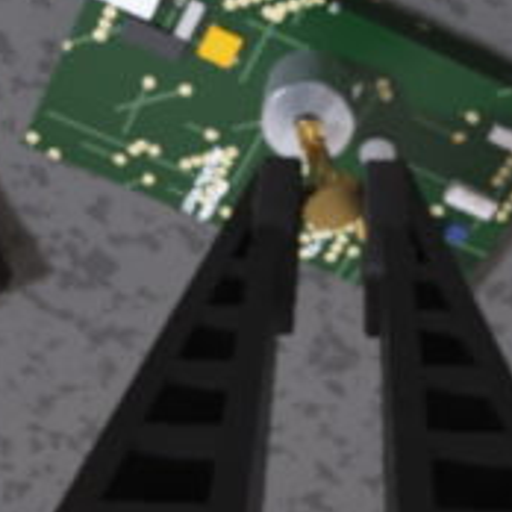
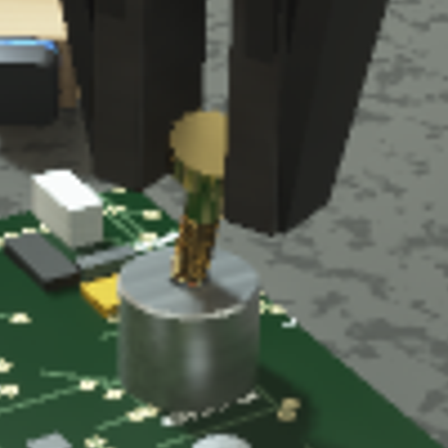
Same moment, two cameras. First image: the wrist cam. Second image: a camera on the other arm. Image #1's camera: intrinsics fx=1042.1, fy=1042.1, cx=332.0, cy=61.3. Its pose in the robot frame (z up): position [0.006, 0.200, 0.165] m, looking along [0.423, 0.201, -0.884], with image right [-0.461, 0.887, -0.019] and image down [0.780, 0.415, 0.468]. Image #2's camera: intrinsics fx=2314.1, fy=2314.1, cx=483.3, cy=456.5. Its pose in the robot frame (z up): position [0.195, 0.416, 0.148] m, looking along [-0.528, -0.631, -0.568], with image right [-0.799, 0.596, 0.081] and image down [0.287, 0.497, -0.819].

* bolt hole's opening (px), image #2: [189, 279]
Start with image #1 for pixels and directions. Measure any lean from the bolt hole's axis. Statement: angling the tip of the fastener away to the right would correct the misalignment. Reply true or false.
true
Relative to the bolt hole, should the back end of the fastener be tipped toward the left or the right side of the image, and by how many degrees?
Toward the left side, 16 degrees
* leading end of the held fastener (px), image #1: [307, 127]
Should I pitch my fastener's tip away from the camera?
Yes.
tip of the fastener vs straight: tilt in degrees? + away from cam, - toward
-8°
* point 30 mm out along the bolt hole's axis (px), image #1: [298, 241]
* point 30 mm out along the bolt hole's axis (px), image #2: [192, 14]
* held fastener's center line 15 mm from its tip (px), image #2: [211, 169]
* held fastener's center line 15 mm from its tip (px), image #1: [330, 192]
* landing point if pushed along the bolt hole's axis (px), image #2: [189, 279]
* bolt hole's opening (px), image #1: [307, 124]
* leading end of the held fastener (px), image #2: [189, 271]
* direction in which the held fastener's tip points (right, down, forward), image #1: [-0.24, -0.59, 0.77]
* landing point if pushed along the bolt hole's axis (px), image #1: [307, 124]
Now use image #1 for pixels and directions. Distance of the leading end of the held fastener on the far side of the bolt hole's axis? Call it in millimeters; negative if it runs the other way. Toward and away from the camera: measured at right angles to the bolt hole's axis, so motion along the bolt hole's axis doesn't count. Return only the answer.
0
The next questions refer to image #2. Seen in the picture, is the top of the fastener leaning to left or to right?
right
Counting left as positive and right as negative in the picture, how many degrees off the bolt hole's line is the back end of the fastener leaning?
-8°
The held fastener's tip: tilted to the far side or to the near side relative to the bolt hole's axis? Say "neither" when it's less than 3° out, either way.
far side
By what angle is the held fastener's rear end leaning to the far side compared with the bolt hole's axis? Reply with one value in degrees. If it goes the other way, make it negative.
-16
